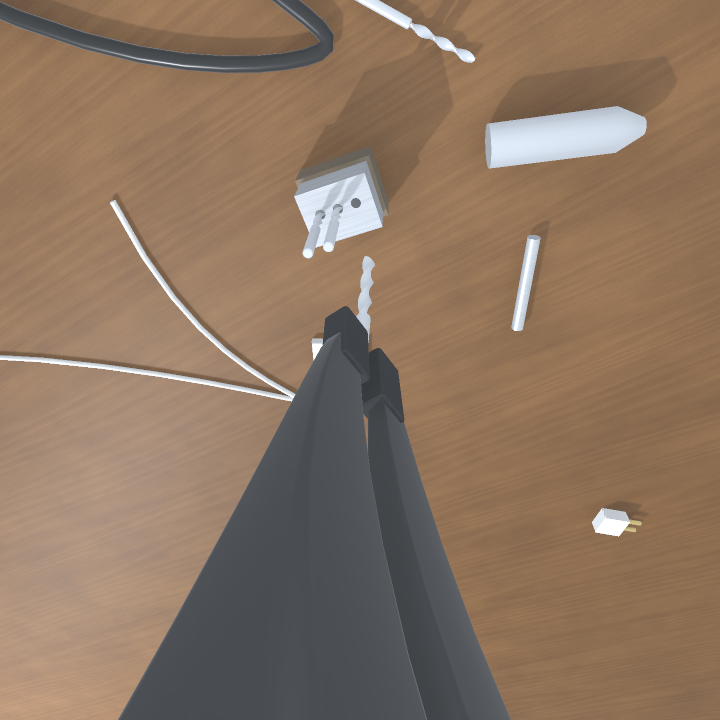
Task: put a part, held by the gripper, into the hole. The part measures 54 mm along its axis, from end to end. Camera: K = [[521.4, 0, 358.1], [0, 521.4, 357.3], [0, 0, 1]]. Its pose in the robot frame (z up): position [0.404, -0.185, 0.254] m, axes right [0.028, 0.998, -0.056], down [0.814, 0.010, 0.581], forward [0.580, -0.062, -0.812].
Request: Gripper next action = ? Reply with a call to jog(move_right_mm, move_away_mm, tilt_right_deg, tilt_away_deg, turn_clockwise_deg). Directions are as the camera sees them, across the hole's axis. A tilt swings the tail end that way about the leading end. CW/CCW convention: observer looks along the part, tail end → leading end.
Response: jog(-7.7, 5.2, 0, -7, 0)
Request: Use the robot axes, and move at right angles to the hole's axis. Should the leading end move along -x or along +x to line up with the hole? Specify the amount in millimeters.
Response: 4.0 mm +x
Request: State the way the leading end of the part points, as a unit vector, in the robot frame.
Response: [-0.11, 0.02, -0.99]
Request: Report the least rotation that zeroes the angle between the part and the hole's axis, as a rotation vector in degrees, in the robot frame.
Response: [-1, -6, 0]
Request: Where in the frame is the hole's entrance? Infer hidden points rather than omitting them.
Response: (355, 203)
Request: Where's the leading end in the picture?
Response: (369, 260)
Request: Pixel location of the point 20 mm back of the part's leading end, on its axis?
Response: (365, 296)
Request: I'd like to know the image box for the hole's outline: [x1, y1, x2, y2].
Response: [350, 198, 360, 208]
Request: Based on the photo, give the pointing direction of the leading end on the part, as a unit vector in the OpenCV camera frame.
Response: [0.07, -0.67, 0.74]
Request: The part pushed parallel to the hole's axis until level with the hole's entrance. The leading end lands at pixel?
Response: (375, 193)
